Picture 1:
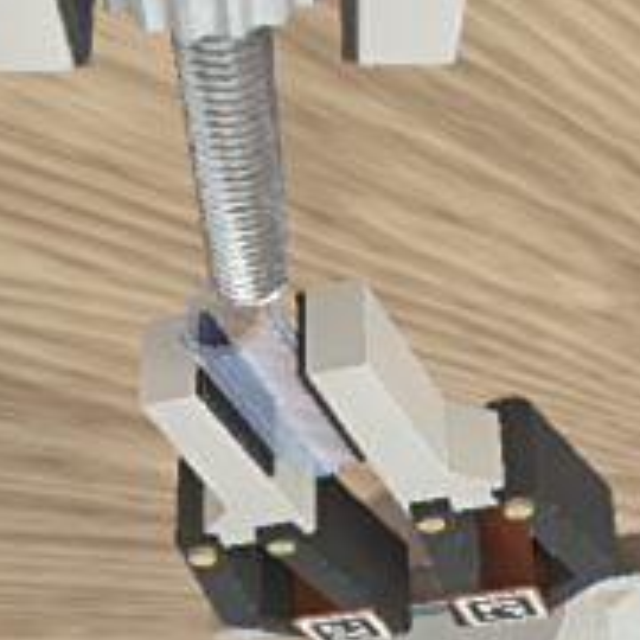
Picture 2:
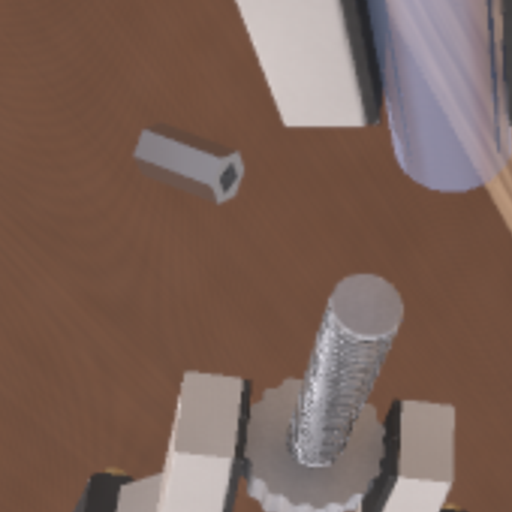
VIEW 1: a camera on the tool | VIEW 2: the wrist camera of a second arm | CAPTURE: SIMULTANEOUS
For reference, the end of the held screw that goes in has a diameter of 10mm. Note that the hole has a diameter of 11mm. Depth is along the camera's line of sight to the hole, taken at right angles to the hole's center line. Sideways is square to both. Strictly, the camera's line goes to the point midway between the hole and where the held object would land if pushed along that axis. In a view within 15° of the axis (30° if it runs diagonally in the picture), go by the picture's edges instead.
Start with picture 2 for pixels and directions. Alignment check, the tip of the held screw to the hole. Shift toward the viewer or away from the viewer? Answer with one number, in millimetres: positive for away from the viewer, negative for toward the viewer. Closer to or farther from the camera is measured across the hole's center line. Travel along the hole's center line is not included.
7.2
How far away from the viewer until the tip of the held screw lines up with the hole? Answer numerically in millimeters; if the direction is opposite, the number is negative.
7.2
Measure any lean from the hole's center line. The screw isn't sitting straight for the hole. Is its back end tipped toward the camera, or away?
Away
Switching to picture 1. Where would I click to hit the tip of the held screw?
(249, 274)
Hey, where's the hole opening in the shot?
(222, 312)
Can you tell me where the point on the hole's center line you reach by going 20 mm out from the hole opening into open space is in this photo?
(162, 233)
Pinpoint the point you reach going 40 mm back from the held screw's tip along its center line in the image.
(221, 31)
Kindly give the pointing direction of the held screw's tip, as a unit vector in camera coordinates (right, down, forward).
[0.00, 0.52, 0.85]
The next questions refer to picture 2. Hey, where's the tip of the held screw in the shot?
(367, 304)
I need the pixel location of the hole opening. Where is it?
(453, 142)
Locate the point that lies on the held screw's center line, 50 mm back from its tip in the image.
(316, 439)
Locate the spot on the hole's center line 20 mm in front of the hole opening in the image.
(464, 236)
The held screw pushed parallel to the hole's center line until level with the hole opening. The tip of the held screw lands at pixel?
(342, 211)
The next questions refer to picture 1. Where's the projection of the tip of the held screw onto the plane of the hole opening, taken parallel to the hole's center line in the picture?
(307, 358)
